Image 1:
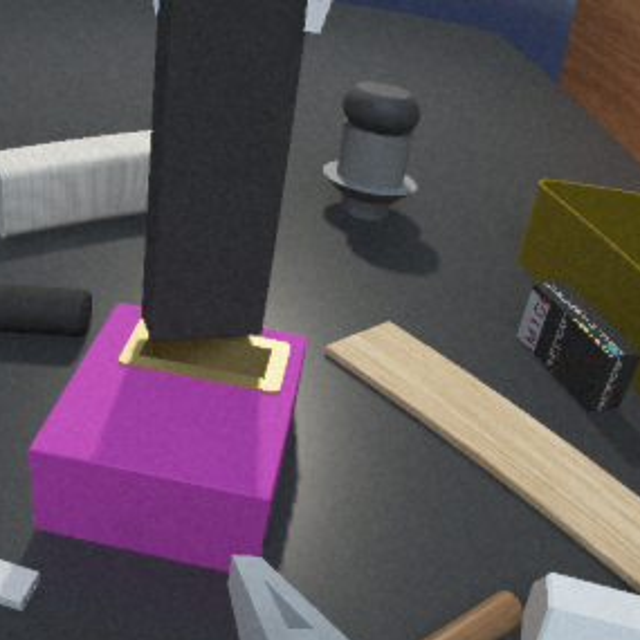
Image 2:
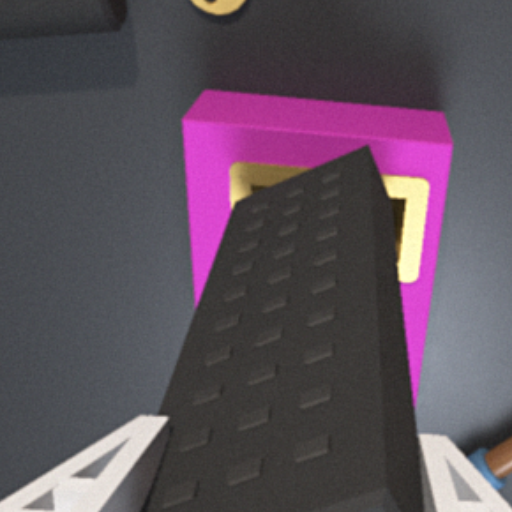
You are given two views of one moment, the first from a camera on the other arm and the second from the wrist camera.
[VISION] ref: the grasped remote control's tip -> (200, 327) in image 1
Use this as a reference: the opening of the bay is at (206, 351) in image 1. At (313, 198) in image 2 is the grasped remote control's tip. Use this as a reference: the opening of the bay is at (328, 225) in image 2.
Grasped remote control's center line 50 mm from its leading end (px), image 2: (303, 278)

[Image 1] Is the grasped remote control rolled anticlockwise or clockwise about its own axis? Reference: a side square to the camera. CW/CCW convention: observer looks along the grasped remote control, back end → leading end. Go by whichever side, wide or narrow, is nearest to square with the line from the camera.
Anticlockwise
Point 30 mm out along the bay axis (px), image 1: (213, 275)

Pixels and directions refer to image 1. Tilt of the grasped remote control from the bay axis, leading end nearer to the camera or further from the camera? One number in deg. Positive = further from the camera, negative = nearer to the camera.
0.3
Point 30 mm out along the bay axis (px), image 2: (322, 270)

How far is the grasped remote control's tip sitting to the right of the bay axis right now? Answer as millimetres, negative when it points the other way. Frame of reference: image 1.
-3

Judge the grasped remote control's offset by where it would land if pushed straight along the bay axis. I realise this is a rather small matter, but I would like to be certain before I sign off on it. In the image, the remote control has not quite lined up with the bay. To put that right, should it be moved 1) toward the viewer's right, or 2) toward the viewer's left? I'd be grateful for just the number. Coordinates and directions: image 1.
1
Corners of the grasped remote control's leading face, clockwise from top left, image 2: (241, 202), (365, 149), (384, 194), (264, 244)
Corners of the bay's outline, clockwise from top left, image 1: (153, 326), (273, 348), (264, 379), (138, 355)
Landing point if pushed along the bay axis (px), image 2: (314, 193)

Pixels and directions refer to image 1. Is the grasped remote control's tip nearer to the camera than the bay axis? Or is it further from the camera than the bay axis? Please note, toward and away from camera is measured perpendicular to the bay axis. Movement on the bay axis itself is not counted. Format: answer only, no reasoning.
Further

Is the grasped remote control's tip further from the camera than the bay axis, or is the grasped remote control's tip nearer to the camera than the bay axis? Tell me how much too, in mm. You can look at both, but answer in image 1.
Further, 9 mm

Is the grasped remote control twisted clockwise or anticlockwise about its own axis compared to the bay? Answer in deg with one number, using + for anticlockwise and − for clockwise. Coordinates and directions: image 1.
27.4

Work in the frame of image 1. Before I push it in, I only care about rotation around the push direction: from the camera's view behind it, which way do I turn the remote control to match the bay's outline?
Clockwise
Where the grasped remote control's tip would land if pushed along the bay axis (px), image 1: (200, 336)
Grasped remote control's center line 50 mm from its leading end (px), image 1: (214, 198)

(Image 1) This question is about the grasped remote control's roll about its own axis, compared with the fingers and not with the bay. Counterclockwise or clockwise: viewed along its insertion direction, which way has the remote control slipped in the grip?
It has slipped counterclockwise in the grip.

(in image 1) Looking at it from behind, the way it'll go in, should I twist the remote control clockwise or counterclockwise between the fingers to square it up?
clockwise

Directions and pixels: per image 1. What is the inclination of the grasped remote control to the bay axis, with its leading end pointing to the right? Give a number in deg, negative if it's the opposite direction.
-1.0

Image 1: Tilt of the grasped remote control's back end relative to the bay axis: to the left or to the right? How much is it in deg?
Right, 1.0°
